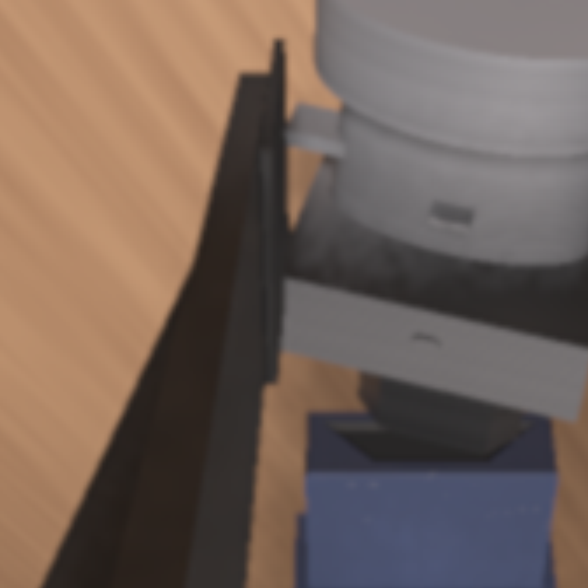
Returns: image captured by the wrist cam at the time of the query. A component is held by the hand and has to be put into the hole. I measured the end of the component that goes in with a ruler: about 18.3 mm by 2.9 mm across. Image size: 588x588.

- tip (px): (433, 430)
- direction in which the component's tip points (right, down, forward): [-0.04, 0.71, 0.70]
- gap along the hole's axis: 9.4 mm
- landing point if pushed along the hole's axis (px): (430, 481)
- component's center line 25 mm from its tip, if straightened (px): (442, 274)
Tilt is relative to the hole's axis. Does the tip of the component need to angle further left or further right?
Further right
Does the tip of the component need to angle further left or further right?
Further right
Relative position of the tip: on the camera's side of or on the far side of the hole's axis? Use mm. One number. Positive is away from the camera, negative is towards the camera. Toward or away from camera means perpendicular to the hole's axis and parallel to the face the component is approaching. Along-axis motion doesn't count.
-5.7
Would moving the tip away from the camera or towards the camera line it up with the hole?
away
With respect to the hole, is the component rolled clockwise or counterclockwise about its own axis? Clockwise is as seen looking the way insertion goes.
clockwise
